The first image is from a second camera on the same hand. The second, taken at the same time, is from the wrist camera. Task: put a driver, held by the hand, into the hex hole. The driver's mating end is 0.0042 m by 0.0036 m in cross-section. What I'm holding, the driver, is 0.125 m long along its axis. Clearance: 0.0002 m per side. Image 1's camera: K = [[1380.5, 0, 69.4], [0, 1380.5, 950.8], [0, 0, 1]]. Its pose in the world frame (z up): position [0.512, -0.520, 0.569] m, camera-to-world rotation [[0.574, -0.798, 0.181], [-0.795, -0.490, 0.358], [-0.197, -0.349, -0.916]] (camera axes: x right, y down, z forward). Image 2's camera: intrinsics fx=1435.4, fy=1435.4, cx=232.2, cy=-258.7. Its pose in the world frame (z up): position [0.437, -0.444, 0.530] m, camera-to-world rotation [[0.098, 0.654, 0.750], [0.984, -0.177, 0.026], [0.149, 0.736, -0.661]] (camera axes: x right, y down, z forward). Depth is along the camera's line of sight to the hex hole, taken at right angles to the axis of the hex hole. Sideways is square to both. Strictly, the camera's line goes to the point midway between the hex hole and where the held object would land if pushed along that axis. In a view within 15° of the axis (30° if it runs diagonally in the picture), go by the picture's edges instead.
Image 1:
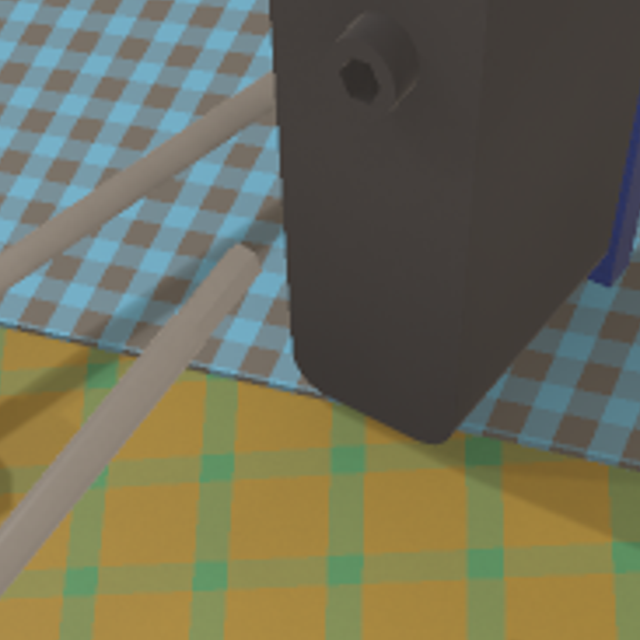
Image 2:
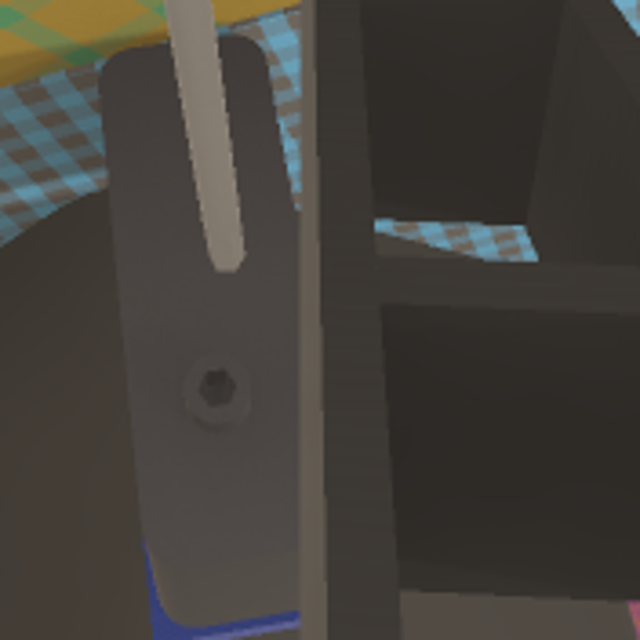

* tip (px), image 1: (246, 259)
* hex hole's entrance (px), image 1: (359, 80)
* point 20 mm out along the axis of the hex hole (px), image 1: (227, 224)
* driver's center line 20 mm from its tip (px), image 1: (127, 405)
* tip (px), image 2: (227, 256)
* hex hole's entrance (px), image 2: (217, 388)
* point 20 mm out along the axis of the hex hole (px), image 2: (213, 327)
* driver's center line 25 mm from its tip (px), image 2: (211, 155)
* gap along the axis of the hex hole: 14.8 mm
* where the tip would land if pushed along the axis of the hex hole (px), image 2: (229, 303)
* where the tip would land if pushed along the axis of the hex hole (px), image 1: (336, 160)
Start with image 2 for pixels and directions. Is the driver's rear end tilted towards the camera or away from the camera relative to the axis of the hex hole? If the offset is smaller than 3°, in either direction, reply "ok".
ok
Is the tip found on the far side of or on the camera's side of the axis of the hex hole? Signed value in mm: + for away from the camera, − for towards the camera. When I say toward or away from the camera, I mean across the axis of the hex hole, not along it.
9.9
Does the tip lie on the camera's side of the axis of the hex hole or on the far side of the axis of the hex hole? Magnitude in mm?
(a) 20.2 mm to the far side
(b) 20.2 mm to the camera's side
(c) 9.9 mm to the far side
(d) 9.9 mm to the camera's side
c
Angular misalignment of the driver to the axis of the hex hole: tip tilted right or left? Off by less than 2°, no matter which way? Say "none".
right
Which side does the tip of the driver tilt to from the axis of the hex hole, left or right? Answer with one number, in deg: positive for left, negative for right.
-3
